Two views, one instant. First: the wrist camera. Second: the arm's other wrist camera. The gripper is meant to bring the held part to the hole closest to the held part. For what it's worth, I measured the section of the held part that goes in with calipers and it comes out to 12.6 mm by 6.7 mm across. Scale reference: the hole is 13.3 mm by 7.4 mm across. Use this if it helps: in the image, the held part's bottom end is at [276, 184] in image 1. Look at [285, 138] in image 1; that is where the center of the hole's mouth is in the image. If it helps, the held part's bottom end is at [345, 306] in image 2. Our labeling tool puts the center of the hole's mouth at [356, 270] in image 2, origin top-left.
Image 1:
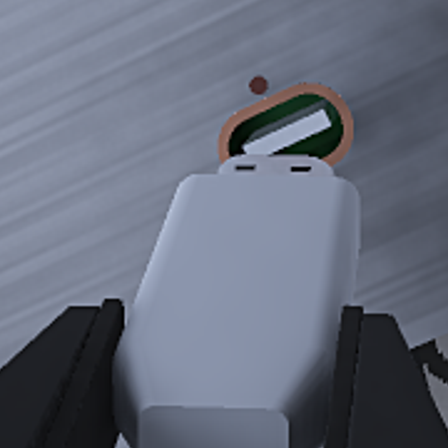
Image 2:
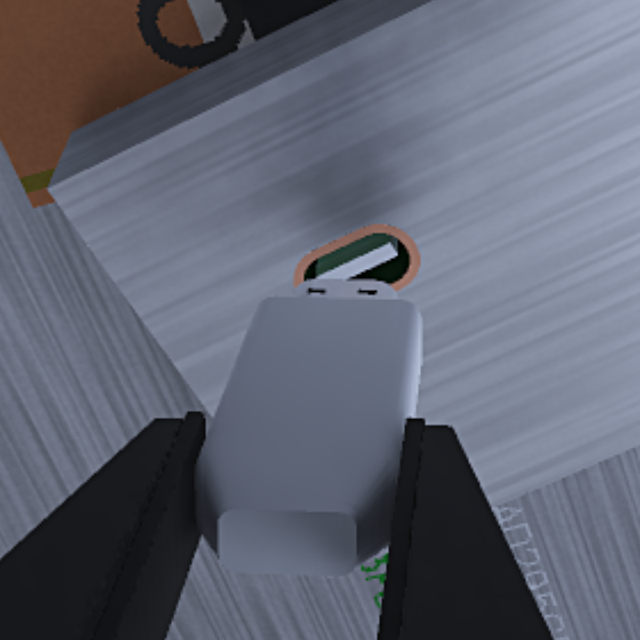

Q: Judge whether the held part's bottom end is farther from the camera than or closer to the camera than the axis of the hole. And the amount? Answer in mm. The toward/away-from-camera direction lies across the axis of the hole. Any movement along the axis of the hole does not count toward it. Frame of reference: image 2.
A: 1.9 mm closer
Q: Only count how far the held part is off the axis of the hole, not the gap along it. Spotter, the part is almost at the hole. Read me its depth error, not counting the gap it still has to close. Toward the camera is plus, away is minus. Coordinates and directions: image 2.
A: +1.9 mm
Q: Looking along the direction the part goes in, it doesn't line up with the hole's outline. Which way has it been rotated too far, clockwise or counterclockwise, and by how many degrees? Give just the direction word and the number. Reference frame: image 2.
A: clockwise 27
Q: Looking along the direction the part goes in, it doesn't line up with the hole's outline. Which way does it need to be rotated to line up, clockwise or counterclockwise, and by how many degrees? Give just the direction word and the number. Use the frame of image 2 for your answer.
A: counterclockwise 27
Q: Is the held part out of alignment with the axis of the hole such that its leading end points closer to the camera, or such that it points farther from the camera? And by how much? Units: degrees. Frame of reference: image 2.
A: 8 deg farther
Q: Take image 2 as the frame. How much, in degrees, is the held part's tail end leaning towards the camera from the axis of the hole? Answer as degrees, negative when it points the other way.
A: 8
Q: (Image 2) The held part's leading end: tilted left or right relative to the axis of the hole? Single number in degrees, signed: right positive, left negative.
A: 5
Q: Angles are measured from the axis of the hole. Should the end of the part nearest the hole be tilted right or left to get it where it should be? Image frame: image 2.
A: left
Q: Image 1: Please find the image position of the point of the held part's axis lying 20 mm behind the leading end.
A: [251, 285]
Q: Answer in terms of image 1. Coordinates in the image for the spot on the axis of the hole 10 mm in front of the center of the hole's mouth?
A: [267, 165]
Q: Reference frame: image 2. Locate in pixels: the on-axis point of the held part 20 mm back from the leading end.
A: [322, 399]
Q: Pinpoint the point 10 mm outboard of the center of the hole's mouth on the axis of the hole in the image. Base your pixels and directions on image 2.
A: [355, 320]
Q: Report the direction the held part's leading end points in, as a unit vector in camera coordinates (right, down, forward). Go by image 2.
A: [0.04, -0.23, 0.97]
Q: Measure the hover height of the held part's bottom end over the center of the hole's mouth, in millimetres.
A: 10.0
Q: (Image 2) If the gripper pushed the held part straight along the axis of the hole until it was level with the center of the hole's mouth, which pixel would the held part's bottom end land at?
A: [347, 256]
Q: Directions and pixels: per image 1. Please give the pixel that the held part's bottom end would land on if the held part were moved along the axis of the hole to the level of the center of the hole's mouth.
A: [294, 156]
